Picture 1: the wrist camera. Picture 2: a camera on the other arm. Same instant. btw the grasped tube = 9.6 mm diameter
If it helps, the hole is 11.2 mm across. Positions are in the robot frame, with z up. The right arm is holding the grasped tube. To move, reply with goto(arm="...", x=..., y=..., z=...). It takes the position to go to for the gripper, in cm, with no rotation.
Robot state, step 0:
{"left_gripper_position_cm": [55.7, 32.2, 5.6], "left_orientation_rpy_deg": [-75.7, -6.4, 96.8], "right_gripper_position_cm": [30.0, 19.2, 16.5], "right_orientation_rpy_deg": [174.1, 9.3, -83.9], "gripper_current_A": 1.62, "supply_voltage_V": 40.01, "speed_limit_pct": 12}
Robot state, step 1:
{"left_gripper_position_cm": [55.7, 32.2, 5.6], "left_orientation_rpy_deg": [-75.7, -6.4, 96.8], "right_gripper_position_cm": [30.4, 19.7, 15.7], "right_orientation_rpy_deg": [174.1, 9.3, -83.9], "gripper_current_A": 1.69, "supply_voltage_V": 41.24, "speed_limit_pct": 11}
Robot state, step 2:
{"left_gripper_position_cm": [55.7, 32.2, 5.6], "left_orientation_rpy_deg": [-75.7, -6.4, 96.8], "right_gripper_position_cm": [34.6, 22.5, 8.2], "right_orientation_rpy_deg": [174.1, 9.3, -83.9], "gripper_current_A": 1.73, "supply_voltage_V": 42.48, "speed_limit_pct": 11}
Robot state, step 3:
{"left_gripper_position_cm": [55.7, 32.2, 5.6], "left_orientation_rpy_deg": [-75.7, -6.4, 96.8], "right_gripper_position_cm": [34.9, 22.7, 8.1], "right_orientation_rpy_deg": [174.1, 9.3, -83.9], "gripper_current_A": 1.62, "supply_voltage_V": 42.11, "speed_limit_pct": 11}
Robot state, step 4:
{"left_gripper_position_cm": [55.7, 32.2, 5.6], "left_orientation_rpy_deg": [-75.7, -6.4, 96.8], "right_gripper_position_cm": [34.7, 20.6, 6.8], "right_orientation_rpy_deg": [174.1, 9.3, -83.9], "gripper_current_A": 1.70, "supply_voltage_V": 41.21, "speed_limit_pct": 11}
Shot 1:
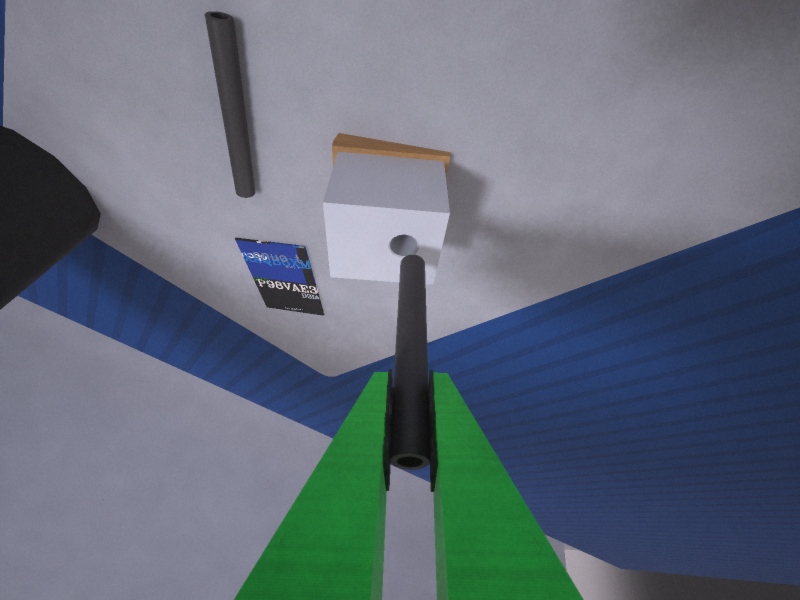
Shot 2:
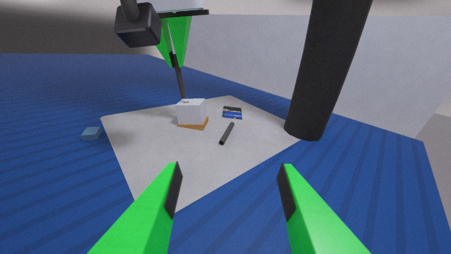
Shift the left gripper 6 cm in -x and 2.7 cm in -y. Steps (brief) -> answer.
Now at [55.7, 32.2, 5.6]
Move by [-6.0, -2.7, 0.0]
x: 55.7 - 6.0 = 49.7
y: 32.2 - 2.7 = 29.5
z: 5.6 + 0.0 = 5.6
=> goto(arm="left", x=49.7, y=29.5, z=5.6)
